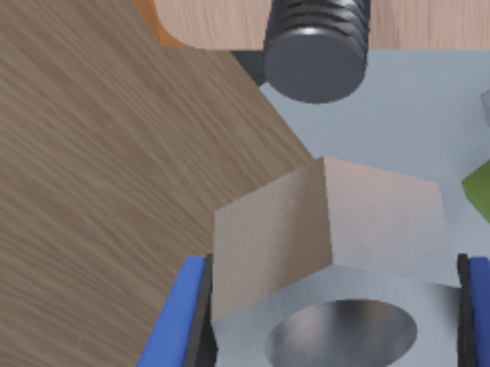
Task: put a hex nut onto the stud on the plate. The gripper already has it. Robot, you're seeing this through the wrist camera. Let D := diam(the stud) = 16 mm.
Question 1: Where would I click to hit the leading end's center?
(331, 232)

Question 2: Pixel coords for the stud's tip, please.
(313, 69)

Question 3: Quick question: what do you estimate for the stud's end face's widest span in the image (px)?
99

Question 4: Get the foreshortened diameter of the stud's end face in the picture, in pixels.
70

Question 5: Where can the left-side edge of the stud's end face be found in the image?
(263, 64)

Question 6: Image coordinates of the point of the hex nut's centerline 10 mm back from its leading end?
(338, 310)

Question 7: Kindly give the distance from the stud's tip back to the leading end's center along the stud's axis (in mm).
27.5

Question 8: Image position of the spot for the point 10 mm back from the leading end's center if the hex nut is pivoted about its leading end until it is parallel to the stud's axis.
(325, 311)

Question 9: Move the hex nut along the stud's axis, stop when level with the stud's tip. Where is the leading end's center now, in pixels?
(345, 70)

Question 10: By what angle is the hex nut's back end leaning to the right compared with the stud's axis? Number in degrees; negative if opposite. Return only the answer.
8.7

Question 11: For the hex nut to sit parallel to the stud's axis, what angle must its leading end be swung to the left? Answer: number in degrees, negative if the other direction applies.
-8.7

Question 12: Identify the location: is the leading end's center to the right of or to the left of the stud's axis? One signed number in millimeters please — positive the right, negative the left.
4.7

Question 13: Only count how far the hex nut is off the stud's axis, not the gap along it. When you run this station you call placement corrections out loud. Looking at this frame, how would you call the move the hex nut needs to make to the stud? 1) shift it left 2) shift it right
1

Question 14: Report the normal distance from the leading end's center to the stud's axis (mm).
4.7
